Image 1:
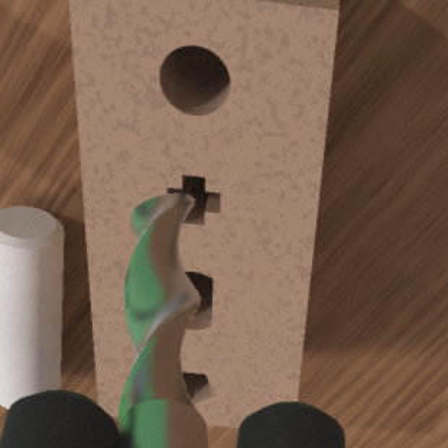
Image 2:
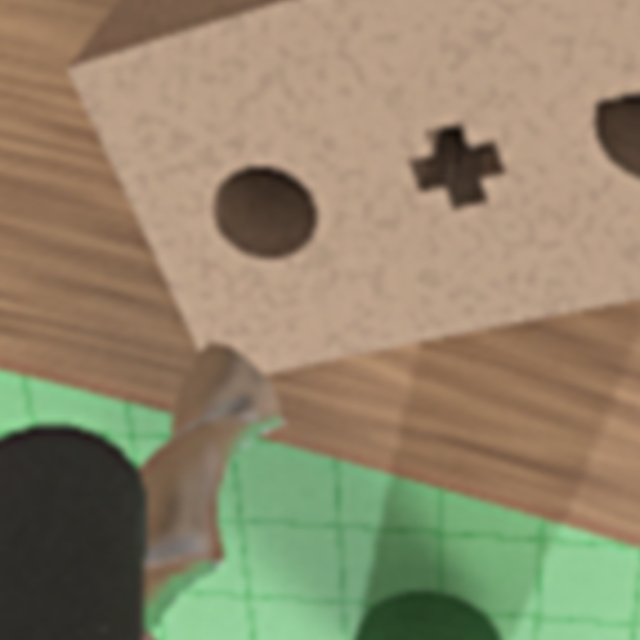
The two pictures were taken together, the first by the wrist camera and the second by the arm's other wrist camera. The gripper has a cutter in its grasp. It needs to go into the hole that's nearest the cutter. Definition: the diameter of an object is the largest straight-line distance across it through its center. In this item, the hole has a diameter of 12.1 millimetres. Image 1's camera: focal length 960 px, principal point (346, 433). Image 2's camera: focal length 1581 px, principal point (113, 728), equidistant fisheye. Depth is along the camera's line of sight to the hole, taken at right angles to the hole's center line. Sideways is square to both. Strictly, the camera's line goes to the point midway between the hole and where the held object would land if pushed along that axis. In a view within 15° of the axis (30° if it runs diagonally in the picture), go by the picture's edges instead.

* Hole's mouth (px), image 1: (195, 81)
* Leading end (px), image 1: (162, 209)
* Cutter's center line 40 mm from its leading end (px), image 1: (162, 392)
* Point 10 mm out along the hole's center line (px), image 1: (187, 105)
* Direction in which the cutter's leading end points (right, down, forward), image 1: [-0.13, -0.70, 0.70]
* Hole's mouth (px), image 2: (264, 213)
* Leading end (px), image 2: (241, 382)
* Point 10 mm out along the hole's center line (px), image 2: (248, 255)
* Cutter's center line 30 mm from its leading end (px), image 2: (162, 545)
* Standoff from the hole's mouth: 36.5 mm
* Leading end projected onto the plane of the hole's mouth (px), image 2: (302, 206)
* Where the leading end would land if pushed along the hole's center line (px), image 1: (192, 106)
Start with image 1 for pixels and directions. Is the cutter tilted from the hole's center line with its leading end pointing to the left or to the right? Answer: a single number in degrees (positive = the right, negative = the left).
-8
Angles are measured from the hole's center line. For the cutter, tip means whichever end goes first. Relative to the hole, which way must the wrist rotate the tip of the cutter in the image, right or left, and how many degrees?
Right, 8 degrees
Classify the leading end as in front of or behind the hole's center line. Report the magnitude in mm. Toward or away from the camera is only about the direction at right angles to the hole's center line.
Behind, 4.4 mm
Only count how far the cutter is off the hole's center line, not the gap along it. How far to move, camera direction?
4.4 mm toward the camera.
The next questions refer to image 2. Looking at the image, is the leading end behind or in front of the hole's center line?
In front
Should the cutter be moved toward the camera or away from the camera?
away from the camera
